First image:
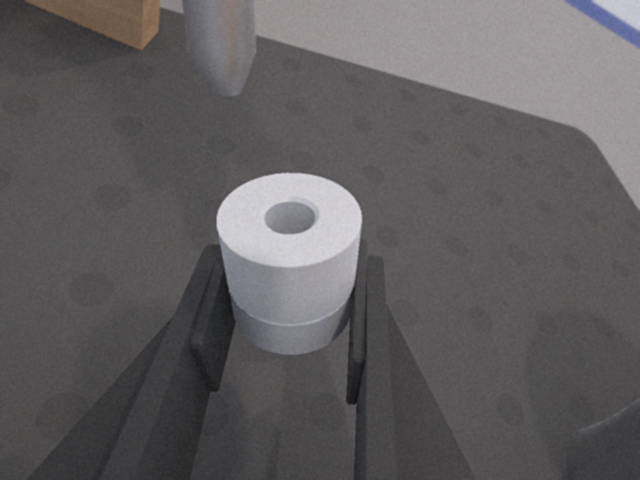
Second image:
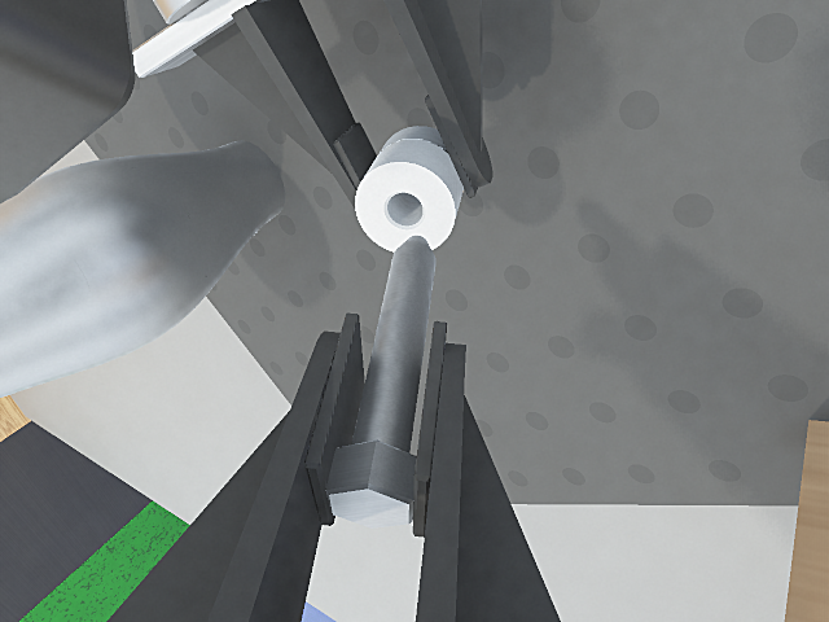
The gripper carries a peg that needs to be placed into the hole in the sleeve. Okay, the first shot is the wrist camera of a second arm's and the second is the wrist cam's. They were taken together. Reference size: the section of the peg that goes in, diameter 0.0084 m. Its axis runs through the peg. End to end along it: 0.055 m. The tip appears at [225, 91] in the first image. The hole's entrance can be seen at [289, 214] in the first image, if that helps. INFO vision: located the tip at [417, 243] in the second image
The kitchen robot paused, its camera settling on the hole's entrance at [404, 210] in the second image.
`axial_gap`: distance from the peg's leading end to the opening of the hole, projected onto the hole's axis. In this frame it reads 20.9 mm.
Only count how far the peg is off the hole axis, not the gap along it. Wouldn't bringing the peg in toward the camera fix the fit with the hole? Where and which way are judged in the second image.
No

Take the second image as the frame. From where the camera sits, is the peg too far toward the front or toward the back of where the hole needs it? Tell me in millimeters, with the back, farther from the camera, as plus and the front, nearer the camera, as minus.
-6.1 mm

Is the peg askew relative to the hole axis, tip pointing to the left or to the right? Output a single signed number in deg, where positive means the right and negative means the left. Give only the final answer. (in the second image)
-6.7

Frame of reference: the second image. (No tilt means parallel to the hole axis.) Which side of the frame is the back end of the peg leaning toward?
Right

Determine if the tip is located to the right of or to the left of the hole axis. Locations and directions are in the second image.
Right

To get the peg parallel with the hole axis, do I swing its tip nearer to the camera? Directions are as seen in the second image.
No

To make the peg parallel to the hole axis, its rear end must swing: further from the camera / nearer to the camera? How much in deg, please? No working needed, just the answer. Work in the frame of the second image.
Nearer, 7.0 degrees
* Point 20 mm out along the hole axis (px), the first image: [285, 100]
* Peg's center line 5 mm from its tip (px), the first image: [222, 51]
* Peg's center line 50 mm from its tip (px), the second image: [376, 474]
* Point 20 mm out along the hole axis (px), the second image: [384, 255]
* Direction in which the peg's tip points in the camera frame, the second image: [0.12, -0.72, 0.69]
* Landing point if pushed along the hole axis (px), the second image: [434, 197]
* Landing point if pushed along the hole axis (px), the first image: [241, 212]

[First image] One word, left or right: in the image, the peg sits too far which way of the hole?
left

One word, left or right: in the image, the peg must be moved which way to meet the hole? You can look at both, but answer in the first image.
right
